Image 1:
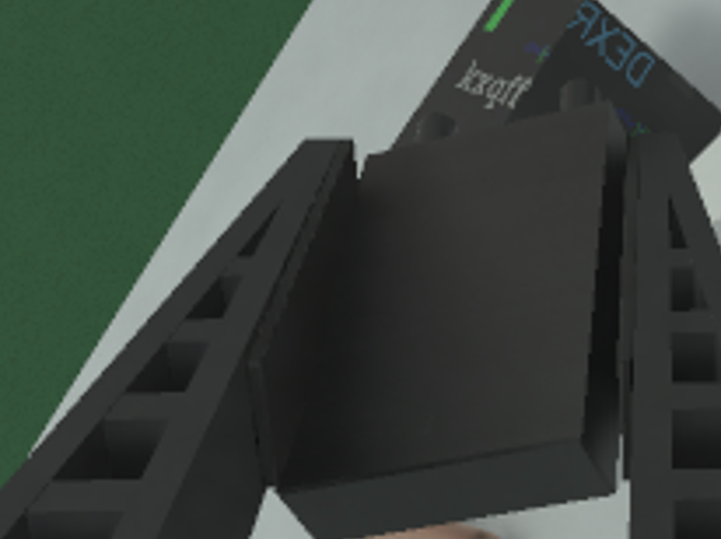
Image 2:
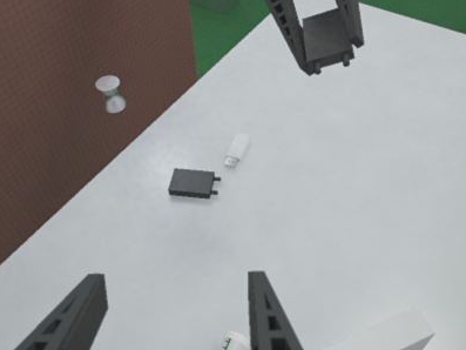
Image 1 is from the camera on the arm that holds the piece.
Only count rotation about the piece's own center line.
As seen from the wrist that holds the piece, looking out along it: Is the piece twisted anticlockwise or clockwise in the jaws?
Anticlockwise
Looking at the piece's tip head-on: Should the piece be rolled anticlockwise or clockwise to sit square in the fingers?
Anticlockwise
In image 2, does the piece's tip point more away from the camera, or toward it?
Toward
